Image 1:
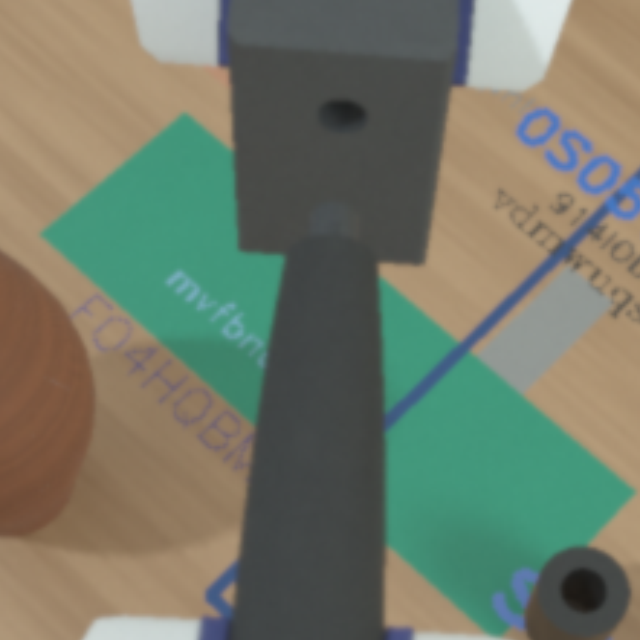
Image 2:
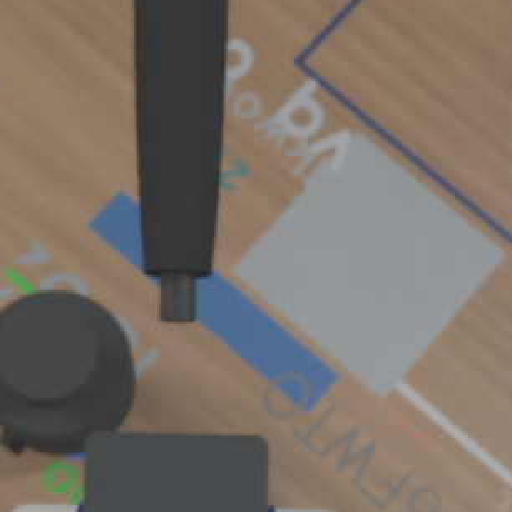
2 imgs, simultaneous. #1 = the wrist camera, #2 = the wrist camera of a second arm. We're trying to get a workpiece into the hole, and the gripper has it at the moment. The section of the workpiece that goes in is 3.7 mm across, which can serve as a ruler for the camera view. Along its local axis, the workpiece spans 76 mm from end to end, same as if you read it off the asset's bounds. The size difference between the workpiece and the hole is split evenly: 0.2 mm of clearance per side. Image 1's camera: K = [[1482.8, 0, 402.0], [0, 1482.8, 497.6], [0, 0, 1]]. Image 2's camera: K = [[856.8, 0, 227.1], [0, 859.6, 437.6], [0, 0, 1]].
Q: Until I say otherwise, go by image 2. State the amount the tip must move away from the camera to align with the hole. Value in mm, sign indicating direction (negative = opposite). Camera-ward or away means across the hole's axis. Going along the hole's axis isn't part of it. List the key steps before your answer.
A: Image 2: tip at (177, 321), hole at (175, 439)
Image 1: tip at (334, 218), hole at (342, 116)
Let g be the gap along the axis, d the offset away from image 2's camera, and s the offset to the right in image 2
s ≈ -0.1 mm
In image 2 it looks 12.0 mm out along the axis: 1.0 g - 0.08 d = 12.0
In image 1 it looks 7.3 mm out along the axis: 0.77 g + 0.64 d + 0.02 s = 7.3
Solving: g = 11.8 mm, d = -2.8 mm
=> 2.8
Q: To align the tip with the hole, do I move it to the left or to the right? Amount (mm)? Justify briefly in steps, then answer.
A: Tip at (177, 321), hole at (175, 439)
Gap along the axis ≈ 11.8 mm
Pushed straight in, it lands at (174, 437)
Its miss has a component of 0.6 px to the left
Scale that way ≈ 9.79 px/mm
Offset = 0.6 / 9.79 = 0.1 mm
=> 0.1 mm right
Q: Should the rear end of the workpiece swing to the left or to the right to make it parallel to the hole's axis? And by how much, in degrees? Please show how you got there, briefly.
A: Tip at (177, 321)
30 mm back along its center line: (180, 20)
If it were straight, that would be at (184, 37)
The difference has a component of 3.7 px to the left
At about 9.78 px/mm, that's 3.7 / 9.78 = 0.4 mm
Its rear end leans asin(0.4 / 30) = 1° that way, so its tip points to the right
=> 1° right
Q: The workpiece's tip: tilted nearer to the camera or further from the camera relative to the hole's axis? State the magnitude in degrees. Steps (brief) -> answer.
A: Tip at (177, 321)
30 mm back along its center line: (180, 20)
If it were straight, that would be at (184, 37)
The difference has a component of 18.4 px nearer to the camera
At about 5.38 px/mm, that's 18.4 / 5.38 = 3.4 mm
Its rear end leans asin(3.4 / 30) = 7° that way, so its tip points further from the camera
=> 7° further
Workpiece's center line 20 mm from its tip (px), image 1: (320, 439)
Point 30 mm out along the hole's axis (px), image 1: (316, 450)
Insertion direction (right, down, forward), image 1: [0.04, -0.90, 0.43]
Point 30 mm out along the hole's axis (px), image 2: (181, 157)
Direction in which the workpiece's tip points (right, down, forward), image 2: [-0.01, 1.00, 0.04]
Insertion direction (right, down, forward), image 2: [-0.02, 1.00, -0.08]
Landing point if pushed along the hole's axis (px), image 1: (343, 94)
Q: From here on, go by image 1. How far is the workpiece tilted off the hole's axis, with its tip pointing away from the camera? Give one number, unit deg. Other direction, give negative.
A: 7
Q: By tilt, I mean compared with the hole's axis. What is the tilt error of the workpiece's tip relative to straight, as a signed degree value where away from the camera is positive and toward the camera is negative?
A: +7°
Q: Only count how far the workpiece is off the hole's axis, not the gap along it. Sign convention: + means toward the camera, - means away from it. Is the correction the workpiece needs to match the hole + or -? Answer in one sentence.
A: The correction is -.
